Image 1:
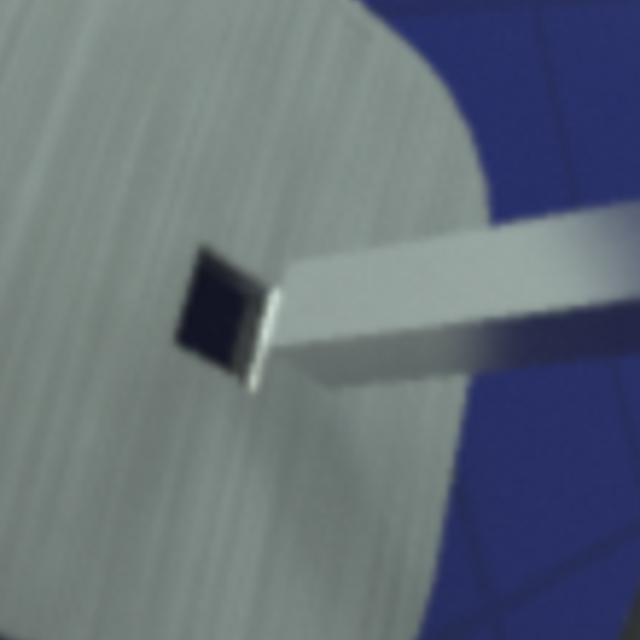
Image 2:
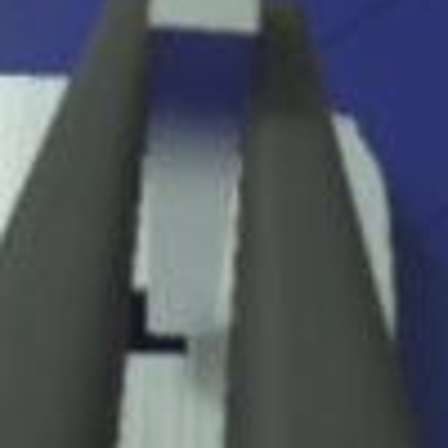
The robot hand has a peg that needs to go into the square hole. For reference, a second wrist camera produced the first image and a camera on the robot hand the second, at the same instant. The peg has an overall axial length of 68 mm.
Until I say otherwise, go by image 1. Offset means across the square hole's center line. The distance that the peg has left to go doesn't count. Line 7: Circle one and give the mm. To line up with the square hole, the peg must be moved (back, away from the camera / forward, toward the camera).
Forward, toward the camera, 2.6 mm

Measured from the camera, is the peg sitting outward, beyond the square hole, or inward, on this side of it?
Outward

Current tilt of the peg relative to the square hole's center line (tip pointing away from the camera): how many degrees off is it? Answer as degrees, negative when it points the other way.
0

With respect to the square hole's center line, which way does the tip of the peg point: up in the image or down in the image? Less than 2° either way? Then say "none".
none

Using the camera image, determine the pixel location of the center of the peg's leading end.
[308, 326]

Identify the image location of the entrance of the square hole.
[227, 316]

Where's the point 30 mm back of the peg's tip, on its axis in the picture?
[613, 282]

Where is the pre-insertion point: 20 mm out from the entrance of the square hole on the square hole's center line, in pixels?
[405, 289]

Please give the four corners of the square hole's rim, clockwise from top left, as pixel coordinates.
[202, 245], [275, 291], [252, 385], [175, 342]

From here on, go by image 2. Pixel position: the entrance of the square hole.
[155, 320]

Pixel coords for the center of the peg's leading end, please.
[181, 305]

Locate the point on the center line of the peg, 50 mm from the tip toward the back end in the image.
[197, 105]

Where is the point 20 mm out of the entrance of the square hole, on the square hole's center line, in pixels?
[156, 262]

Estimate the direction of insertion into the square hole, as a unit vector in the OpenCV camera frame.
[-0.02, 0.61, 0.80]

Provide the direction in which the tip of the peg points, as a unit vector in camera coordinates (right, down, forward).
[-0.02, 0.61, 0.80]

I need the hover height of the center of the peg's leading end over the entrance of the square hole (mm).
6.7 mm

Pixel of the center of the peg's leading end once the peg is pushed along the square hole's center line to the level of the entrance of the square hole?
[180, 322]

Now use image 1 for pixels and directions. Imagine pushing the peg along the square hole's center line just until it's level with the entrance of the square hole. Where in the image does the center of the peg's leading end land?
[253, 333]
